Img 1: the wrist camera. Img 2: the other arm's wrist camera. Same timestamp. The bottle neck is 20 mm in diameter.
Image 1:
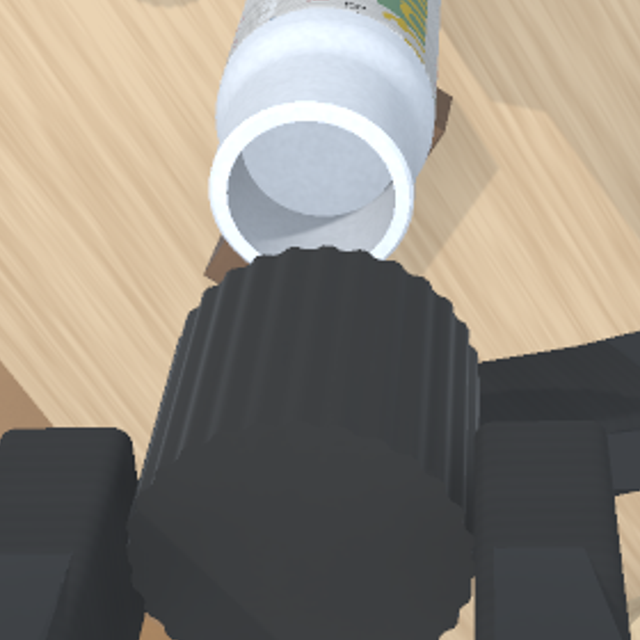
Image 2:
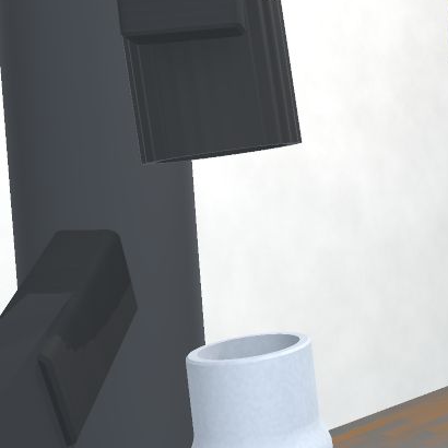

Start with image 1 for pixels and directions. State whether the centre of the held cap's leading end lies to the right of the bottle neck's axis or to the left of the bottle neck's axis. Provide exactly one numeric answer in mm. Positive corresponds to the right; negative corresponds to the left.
4
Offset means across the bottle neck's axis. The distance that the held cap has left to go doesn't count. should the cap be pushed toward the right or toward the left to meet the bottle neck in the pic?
toward the left
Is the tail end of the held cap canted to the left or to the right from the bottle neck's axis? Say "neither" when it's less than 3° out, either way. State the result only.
neither
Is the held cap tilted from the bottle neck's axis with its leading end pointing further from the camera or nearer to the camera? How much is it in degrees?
Nearer, 2°
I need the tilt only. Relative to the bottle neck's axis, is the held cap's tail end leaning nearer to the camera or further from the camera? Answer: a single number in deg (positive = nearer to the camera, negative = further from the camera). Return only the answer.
-2
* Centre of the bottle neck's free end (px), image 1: (311, 197)
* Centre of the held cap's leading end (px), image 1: (328, 375)
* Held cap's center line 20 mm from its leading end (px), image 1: (304, 536)
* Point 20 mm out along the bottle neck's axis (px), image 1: (292, 302)
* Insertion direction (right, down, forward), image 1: [0.00, -0.51, 0.86]
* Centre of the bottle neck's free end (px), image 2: (248, 346)
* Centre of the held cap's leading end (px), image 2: (223, 153)
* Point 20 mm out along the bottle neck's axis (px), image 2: (235, 224)
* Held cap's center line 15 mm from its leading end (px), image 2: (209, 58)
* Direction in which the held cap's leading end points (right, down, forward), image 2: [0.15, 0.99, 0.01]
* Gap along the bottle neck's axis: 31 mm
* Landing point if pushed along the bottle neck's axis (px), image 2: (245, 351)
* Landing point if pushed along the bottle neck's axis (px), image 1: (351, 198)
